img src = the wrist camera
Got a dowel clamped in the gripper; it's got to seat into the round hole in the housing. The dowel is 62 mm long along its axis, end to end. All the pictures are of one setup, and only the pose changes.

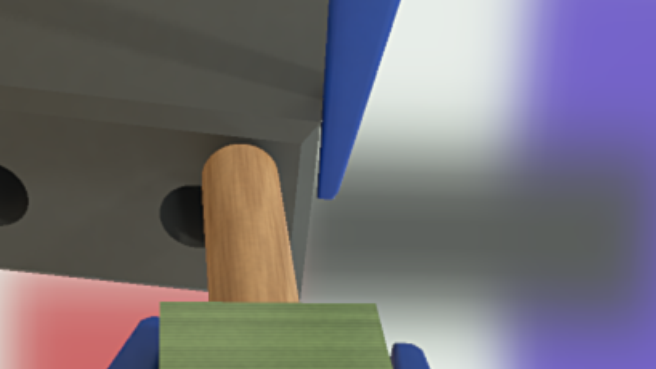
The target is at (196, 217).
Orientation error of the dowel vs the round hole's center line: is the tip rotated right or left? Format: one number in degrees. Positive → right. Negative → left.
-9.0
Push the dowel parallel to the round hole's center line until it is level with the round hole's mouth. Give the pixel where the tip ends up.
(242, 166)
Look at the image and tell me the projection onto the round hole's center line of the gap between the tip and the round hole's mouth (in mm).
3.0 mm

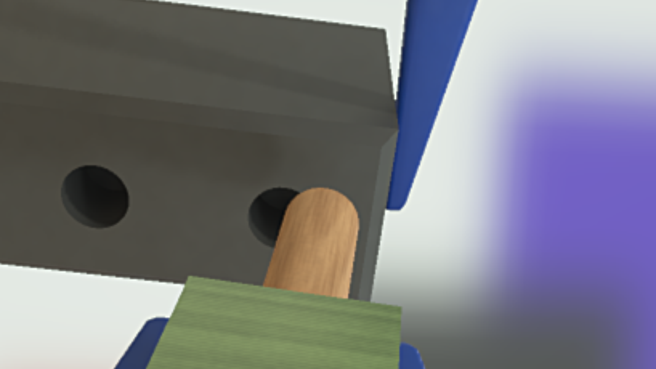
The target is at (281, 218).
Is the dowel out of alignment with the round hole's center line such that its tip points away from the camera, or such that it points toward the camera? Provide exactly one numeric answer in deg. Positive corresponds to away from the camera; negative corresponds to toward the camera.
0.6
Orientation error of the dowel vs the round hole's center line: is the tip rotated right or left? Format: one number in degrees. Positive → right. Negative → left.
4.2
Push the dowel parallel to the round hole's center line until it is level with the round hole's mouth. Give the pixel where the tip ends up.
(323, 177)
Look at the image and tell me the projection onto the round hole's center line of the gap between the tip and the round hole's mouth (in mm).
16.4 mm

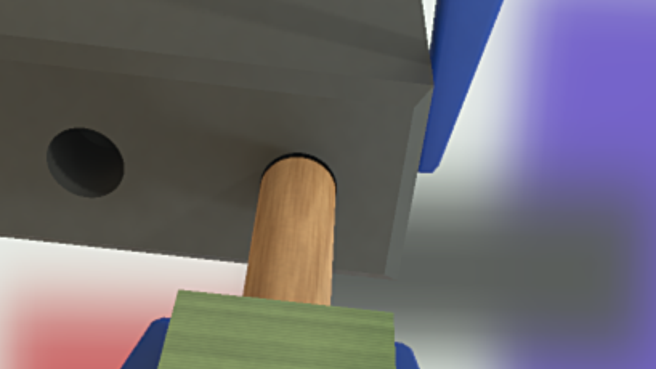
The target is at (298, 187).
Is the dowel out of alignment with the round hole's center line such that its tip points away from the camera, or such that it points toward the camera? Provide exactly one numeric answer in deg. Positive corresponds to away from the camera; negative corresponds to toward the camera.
0.0
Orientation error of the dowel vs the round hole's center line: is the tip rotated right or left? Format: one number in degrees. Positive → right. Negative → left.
0.0
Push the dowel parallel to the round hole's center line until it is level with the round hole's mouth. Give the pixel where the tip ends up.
(298, 187)
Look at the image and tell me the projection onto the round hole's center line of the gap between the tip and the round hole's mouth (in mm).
1.2 mm

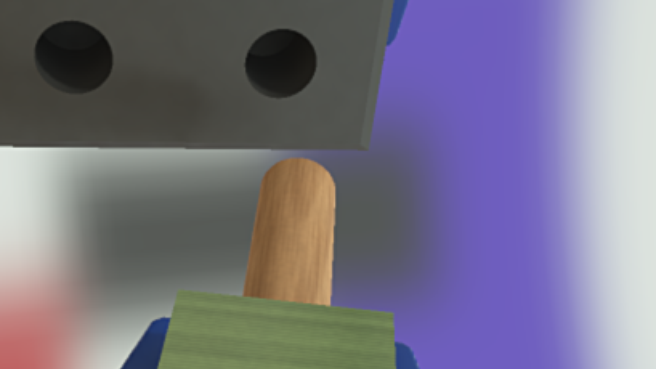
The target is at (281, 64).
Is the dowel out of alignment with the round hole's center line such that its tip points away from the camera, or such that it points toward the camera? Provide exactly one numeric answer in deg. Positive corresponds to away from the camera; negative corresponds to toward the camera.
6.5
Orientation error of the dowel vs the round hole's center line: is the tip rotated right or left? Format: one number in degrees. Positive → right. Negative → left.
12.3
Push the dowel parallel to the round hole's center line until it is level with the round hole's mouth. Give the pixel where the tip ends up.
(273, 125)
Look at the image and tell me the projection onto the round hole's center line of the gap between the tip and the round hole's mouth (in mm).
19.6 mm

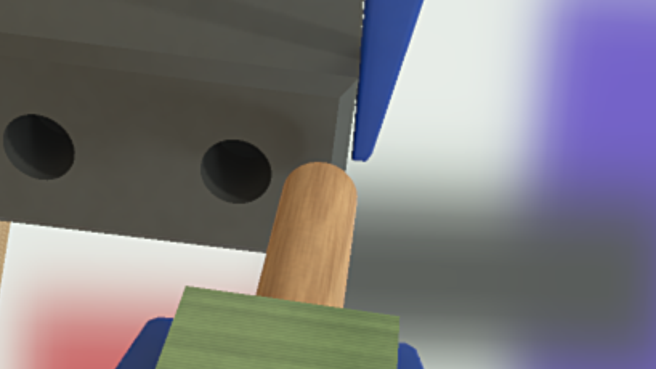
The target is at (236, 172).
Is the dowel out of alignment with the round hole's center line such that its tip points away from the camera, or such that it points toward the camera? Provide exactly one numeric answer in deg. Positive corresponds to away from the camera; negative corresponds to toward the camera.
0.1
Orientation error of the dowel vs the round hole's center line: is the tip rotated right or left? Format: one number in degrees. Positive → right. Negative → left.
2.2
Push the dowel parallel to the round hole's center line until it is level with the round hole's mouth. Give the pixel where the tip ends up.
(324, 158)
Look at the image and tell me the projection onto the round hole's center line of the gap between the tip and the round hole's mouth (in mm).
11.3 mm

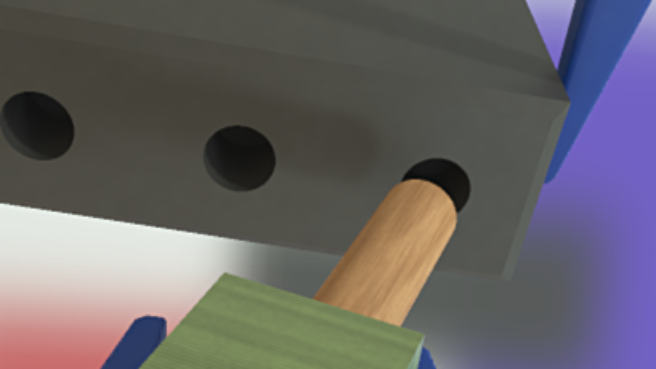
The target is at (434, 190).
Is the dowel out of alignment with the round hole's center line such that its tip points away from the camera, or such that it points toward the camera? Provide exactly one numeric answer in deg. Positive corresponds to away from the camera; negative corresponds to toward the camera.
5.3
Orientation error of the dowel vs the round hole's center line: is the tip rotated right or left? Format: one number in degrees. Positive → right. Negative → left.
19.0
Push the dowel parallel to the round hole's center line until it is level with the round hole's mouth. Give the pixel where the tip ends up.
(414, 170)
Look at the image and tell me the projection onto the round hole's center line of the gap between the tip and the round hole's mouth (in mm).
13.0 mm

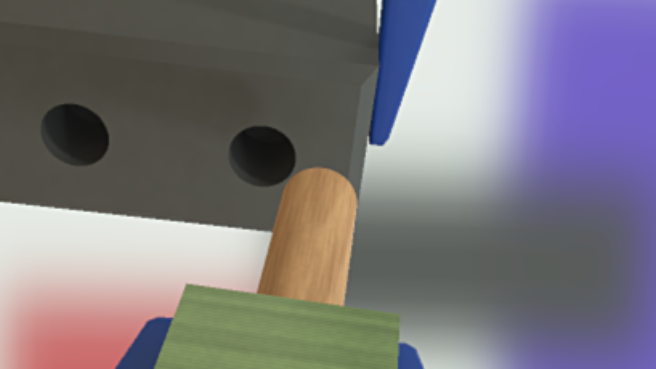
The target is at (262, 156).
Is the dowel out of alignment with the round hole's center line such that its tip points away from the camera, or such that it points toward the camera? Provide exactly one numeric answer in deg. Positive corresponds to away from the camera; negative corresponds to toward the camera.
2.1
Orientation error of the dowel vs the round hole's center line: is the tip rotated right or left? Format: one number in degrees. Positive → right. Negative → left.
3.5
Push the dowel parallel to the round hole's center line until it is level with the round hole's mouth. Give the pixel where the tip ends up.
(324, 134)
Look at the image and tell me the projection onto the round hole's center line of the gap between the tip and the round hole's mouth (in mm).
20.7 mm
